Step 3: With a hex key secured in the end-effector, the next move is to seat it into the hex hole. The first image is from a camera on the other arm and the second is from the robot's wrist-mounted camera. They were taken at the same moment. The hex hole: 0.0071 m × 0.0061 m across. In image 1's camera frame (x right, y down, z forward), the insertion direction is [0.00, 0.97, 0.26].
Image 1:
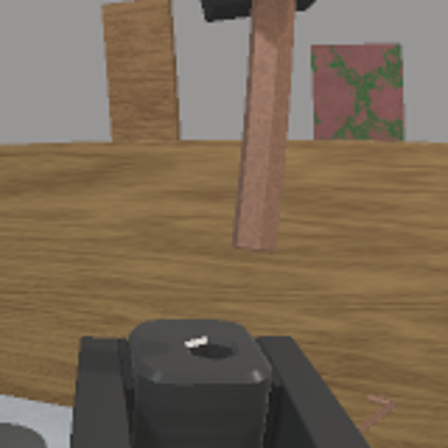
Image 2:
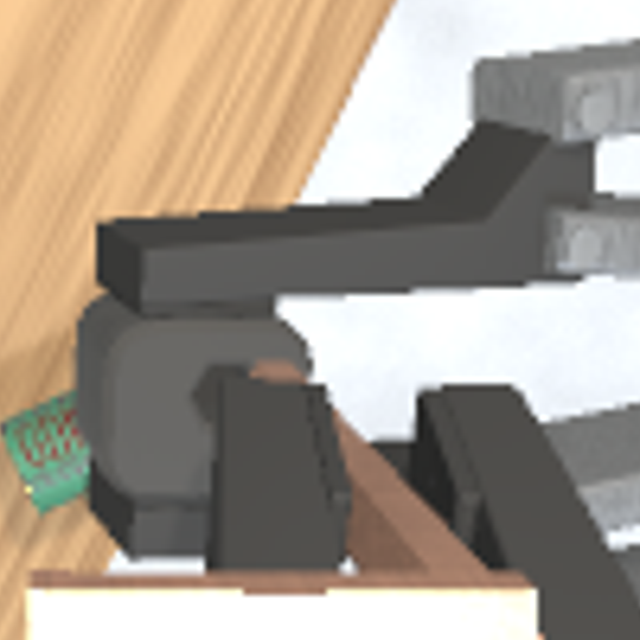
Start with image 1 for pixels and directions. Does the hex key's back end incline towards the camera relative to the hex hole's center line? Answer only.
No
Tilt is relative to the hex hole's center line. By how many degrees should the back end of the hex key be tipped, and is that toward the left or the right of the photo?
3°, toward the left.
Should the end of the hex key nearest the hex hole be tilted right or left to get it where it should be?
right
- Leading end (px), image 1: [253, 250]
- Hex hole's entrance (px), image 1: [212, 348]
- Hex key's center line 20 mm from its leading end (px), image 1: [267, 104]
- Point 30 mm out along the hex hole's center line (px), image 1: [225, 133]
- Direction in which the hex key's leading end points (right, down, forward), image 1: [-0.09, 0.99, 0.10]
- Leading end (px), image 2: [272, 390]
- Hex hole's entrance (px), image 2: [226, 395]
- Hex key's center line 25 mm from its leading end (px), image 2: [323, 454]
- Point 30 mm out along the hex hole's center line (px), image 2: [326, 496]
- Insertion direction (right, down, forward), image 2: [-0.18, -0.16, 0.97]
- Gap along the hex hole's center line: 0.0143 m
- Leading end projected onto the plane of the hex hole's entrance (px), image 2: [228, 351]
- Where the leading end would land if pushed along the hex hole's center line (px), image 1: [244, 347]
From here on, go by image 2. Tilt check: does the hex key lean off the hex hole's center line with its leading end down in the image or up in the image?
Down
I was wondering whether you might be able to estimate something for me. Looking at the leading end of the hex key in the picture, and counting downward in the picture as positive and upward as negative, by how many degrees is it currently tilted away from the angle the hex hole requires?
+5°
